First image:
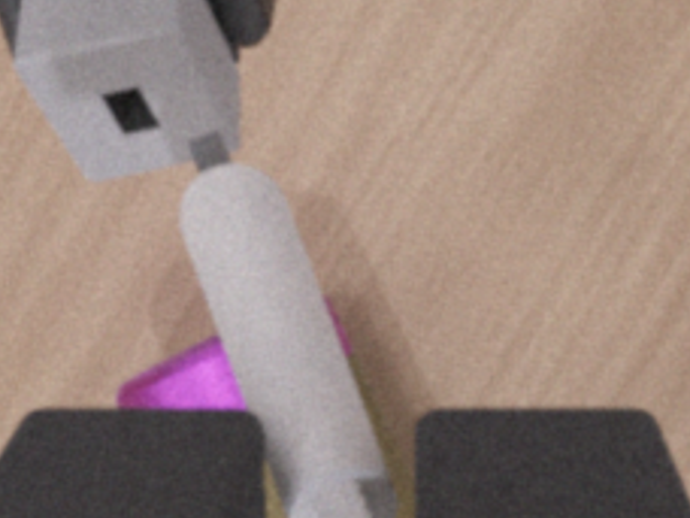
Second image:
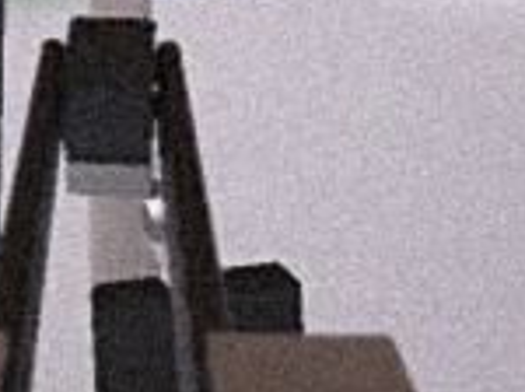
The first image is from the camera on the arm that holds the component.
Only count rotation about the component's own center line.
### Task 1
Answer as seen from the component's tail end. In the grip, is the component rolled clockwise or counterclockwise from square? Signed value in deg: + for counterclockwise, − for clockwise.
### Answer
11

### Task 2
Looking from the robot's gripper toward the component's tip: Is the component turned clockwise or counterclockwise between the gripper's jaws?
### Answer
Counterclockwise
